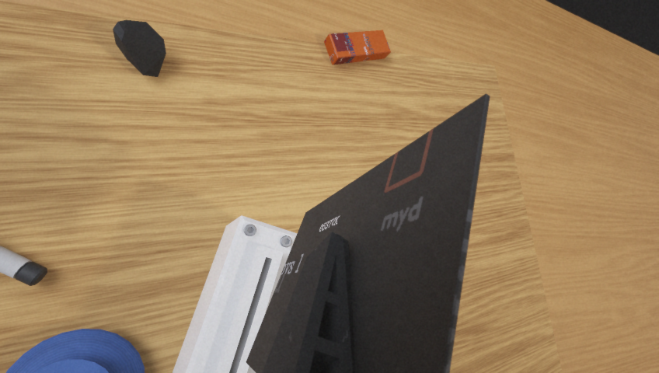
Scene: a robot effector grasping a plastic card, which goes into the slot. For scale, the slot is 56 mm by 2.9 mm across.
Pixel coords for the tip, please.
(279, 280)
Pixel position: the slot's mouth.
(248, 324)
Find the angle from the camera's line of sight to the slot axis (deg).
15.1 degrees
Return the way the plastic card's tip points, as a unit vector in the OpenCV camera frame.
[-0.42, 0.28, 0.86]
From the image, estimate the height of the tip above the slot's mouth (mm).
27.9 mm
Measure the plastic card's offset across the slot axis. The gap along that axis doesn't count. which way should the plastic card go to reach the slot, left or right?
left
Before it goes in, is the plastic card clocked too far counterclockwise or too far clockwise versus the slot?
clockwise
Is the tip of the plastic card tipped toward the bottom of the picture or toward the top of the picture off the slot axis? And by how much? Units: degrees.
Down, 6.3 degrees
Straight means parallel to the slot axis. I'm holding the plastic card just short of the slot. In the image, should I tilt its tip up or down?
Up
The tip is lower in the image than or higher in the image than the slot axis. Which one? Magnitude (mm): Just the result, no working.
Higher, 19.6 mm
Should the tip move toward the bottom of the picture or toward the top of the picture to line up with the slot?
Down
